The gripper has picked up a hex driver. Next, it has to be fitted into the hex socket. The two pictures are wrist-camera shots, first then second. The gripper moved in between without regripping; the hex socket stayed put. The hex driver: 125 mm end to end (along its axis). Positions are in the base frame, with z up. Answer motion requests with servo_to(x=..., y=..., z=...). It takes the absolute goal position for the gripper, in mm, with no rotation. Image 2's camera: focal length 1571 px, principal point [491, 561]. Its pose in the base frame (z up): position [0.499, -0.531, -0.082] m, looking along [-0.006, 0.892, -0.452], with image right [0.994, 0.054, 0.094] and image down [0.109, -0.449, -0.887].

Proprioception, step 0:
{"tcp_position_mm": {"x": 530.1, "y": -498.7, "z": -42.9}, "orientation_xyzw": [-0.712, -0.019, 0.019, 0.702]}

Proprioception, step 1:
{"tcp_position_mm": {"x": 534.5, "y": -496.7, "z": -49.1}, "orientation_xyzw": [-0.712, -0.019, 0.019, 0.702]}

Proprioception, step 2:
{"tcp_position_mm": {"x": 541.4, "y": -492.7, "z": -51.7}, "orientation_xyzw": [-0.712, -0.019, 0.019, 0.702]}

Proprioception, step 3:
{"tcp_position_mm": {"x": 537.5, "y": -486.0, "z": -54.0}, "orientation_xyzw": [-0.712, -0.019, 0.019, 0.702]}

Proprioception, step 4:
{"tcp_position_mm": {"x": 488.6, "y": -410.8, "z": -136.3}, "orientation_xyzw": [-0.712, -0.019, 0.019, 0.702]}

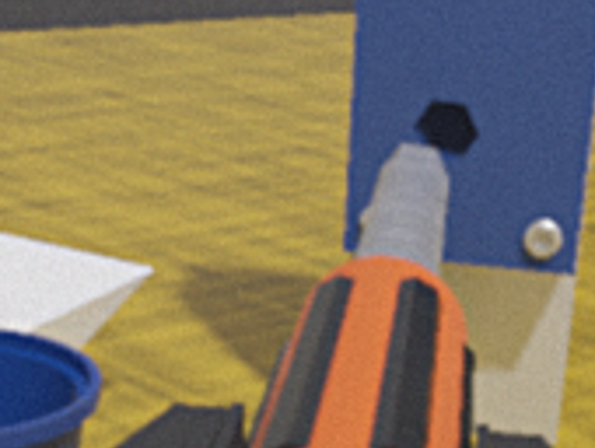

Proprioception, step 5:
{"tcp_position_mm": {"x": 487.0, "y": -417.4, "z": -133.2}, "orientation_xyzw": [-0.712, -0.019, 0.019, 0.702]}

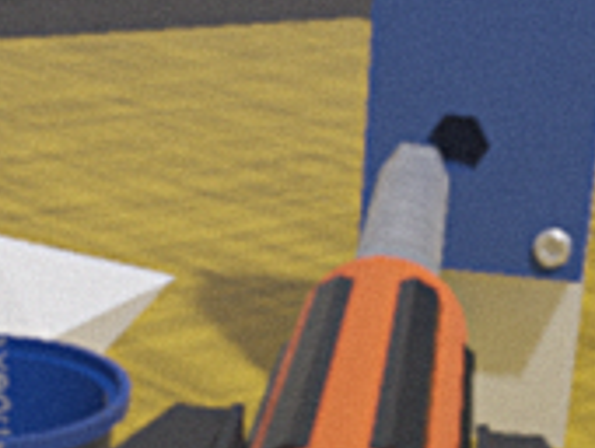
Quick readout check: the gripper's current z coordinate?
-133.2 mm
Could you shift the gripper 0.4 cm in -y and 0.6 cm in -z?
servo_to(x=487.0, y=-421.4, z=-139.2)
